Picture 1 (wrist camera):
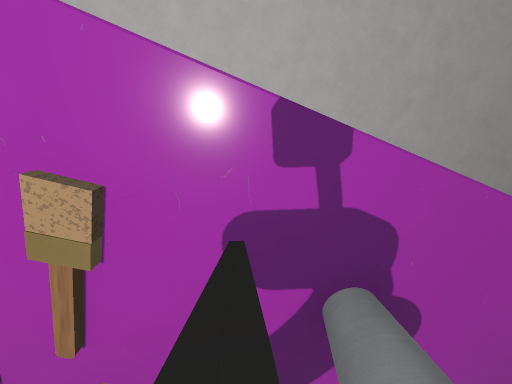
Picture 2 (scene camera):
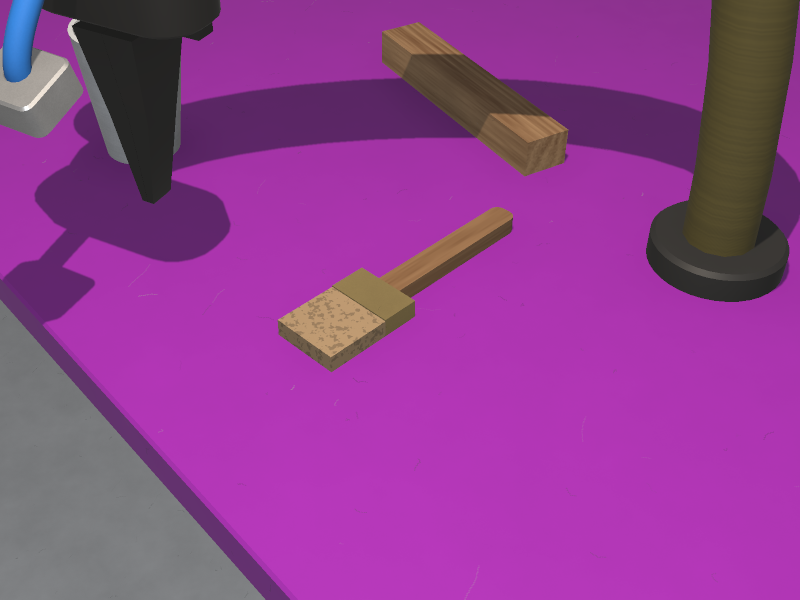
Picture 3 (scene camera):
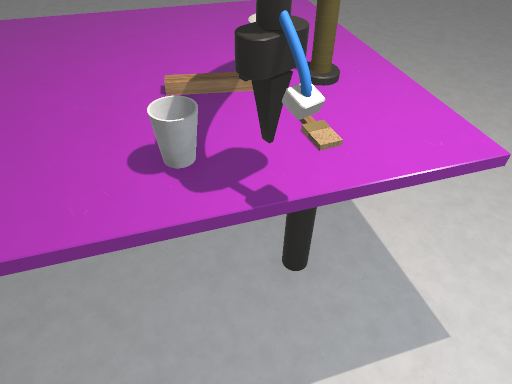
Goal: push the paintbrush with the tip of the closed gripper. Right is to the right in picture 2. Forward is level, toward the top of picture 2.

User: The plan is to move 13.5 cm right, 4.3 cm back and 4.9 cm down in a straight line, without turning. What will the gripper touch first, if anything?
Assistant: The paintbrush
